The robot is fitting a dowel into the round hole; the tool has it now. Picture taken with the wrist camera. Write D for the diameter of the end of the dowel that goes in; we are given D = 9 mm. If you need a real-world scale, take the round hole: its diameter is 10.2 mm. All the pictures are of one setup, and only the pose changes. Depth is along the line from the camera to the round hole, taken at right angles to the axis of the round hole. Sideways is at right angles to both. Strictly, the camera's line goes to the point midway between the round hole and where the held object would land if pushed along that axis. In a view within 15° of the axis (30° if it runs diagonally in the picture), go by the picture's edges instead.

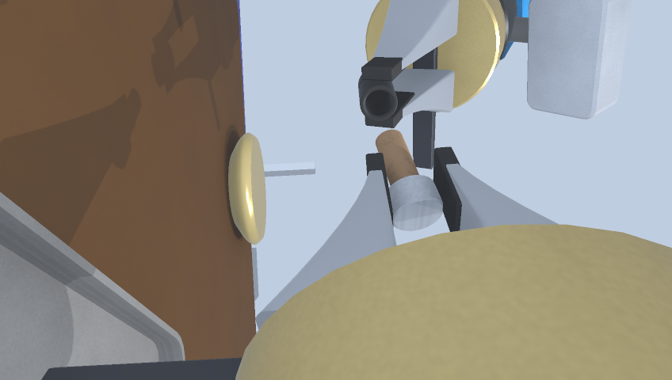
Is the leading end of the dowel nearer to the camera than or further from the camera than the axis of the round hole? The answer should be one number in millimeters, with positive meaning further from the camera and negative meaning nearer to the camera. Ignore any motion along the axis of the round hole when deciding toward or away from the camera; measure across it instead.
+2.1

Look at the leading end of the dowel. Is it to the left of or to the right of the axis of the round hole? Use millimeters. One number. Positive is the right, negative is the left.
+0.7

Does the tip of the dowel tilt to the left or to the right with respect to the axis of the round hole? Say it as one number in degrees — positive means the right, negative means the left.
-7

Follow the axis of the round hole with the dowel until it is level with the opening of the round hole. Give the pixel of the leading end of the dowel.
x=381, y=108

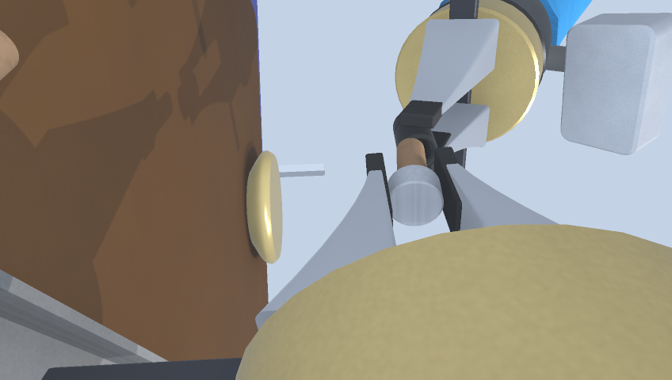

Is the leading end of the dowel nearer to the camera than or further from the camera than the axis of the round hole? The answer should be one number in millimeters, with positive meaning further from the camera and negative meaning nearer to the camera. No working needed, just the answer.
-7.0

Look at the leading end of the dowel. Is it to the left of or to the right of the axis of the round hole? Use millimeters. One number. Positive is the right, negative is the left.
-2.2

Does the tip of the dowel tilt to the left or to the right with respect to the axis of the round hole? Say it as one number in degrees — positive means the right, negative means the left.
+4

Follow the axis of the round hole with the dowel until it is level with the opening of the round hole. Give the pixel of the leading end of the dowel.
x=407, y=136

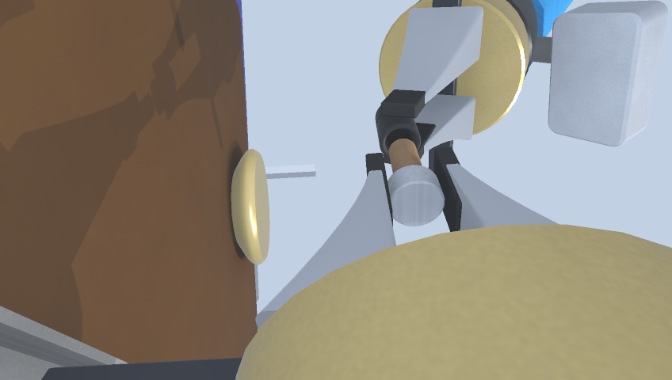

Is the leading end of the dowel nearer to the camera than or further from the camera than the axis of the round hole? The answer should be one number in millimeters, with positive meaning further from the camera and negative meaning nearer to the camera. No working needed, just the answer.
-0.3

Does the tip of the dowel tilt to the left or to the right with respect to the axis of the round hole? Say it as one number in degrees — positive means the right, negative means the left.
0

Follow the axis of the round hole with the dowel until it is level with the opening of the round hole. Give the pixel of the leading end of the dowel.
x=400, y=142

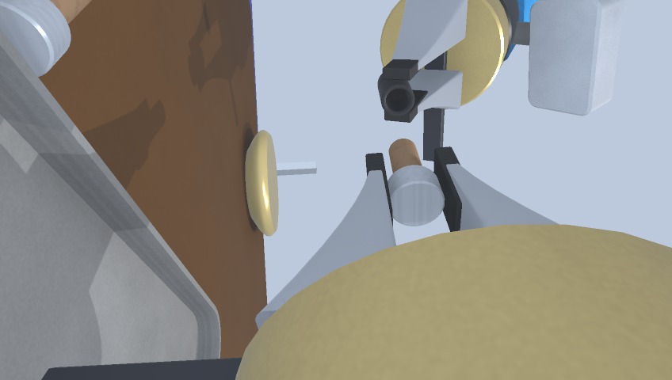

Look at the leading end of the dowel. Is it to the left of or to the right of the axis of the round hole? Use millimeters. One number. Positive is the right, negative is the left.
-3.5

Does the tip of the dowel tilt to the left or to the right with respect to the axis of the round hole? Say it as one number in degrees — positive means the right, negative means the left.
0

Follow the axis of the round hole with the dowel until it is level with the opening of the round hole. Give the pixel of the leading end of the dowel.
x=389, y=101

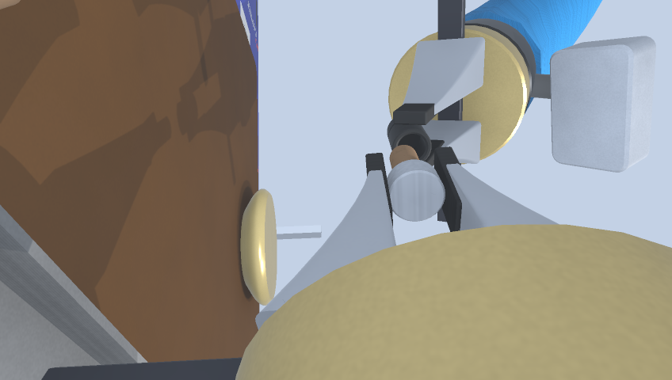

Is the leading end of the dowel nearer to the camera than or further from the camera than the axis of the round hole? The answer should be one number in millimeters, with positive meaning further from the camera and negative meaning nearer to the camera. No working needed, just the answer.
-2.5

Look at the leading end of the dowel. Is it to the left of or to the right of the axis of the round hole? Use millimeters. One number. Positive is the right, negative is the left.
-4.0

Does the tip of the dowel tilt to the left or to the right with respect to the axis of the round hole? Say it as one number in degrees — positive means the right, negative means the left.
0

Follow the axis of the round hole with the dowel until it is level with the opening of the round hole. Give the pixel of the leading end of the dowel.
x=399, y=146
